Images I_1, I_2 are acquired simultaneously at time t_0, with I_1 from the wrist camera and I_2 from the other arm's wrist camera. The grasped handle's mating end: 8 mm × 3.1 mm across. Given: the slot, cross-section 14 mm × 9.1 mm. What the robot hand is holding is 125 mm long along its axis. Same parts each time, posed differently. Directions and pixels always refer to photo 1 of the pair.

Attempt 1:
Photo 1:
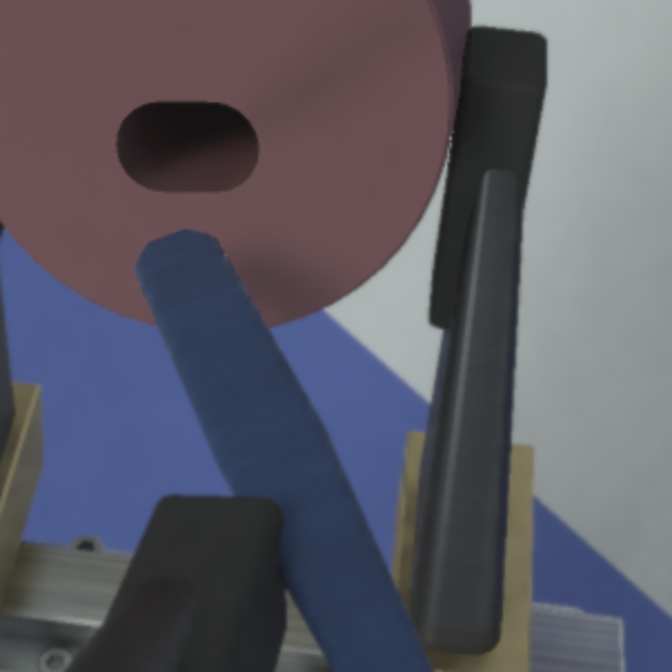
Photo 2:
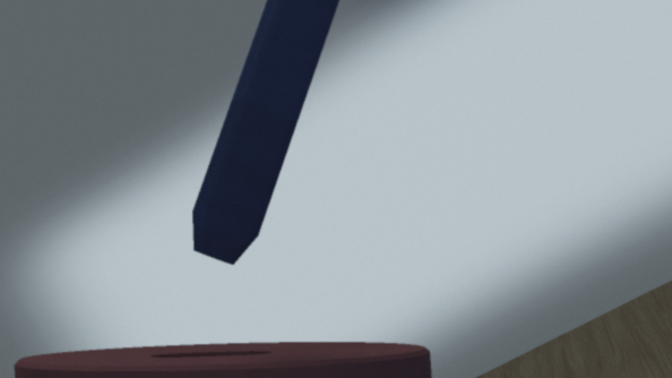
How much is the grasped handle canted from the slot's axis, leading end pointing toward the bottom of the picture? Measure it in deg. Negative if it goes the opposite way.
-0.4
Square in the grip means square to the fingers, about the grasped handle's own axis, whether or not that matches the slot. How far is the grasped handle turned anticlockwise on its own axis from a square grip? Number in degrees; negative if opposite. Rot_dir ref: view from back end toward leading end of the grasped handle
13.7
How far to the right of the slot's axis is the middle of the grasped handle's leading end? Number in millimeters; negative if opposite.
0
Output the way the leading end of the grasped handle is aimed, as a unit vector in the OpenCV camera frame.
[-0.26, -0.26, 0.93]

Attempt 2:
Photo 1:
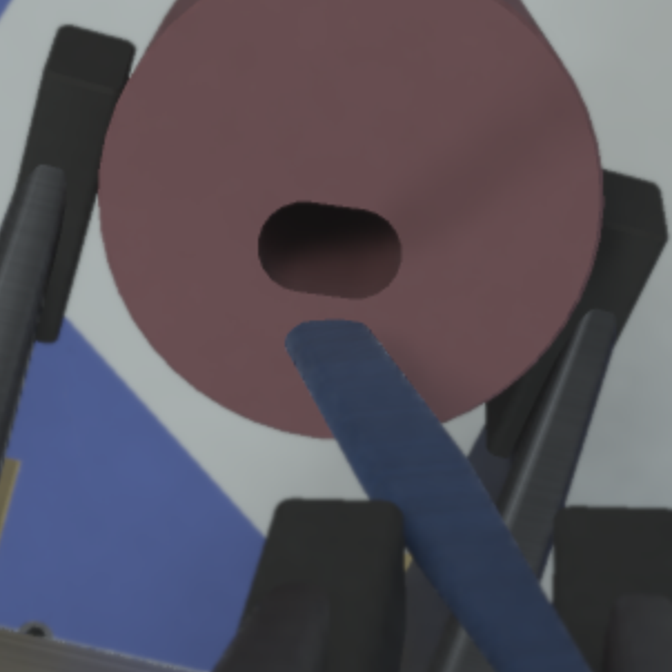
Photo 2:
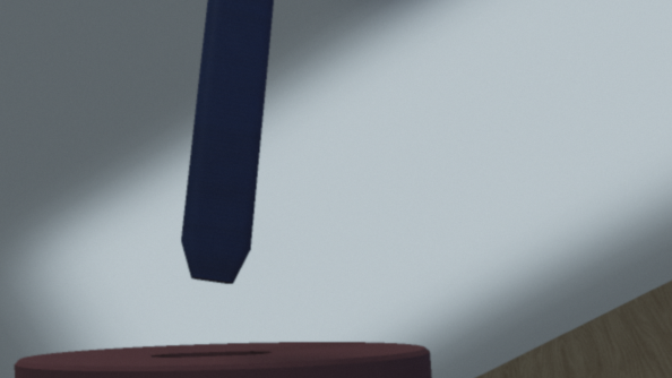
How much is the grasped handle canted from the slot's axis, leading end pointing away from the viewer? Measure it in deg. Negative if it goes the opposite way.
5.2
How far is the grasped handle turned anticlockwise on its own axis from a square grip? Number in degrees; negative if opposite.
1.2
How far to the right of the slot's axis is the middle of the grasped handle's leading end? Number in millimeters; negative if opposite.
-1
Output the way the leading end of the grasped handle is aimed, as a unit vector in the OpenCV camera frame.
[-0.17, -0.11, 0.98]
